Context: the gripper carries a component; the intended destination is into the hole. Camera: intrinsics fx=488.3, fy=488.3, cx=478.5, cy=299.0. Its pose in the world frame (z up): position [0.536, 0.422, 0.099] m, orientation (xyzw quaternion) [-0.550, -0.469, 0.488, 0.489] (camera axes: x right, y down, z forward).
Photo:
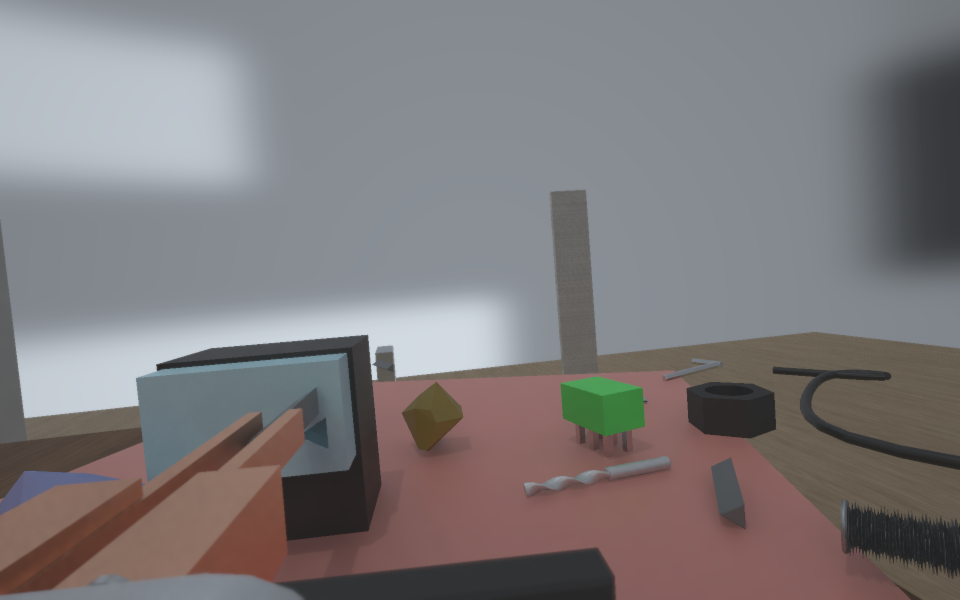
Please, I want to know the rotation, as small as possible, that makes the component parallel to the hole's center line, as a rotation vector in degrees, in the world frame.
[0, 0, 0]
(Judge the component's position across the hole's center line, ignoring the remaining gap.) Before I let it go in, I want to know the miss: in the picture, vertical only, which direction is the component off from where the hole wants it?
Up
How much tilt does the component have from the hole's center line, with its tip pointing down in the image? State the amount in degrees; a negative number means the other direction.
0
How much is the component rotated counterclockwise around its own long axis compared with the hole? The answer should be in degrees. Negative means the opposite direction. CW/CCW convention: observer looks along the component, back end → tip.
-1
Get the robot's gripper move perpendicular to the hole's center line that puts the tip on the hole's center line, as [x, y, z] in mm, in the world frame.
[0.0, 1.0, -12.4]
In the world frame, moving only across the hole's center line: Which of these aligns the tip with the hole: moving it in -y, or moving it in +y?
+y
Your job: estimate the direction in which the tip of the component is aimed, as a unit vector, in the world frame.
[-1.00, 0.00, 0.00]
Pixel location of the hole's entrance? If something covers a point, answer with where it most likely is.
[317, 434]
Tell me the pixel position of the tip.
[310, 400]
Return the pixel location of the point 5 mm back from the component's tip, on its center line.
[306, 404]
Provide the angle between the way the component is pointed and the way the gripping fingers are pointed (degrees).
0
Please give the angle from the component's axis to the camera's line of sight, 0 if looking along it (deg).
19
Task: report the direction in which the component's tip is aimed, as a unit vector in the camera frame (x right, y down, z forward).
[-0.08, -0.04, 1.00]
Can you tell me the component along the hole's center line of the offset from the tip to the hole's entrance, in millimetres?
1.3
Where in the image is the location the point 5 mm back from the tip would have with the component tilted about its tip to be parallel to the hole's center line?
[306, 404]
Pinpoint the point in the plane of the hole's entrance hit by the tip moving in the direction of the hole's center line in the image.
[311, 399]
